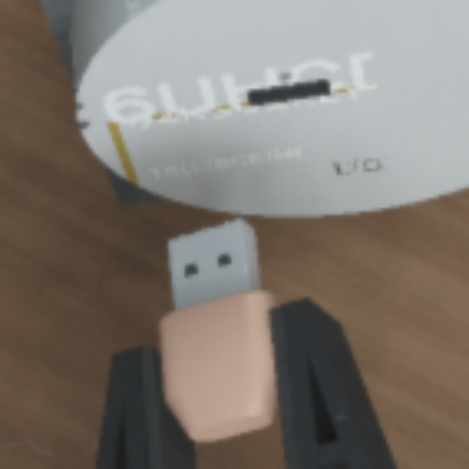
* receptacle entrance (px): [289, 92]
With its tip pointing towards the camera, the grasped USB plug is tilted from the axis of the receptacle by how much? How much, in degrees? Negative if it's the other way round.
+1
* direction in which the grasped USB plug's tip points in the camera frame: [-0.14, -0.88, 0.45]
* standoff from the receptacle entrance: 26.5 mm
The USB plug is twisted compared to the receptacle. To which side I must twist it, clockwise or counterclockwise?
Clockwise
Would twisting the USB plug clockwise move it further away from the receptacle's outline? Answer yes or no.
No
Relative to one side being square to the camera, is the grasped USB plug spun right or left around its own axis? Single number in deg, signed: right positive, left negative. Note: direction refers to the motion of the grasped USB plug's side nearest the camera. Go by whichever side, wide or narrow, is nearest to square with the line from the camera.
-24
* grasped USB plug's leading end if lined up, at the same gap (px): [308, 246]
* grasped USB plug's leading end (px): [211, 234]
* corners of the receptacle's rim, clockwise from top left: [245, 90], [328, 78], [331, 95], [250, 106]
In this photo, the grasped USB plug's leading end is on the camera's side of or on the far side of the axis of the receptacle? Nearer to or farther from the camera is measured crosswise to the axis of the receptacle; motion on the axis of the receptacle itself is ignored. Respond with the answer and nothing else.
camera's side
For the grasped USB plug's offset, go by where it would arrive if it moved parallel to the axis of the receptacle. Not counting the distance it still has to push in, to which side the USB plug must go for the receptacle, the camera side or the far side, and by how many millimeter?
To the far side, 7.9 mm.
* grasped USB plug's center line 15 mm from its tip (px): [220, 329]
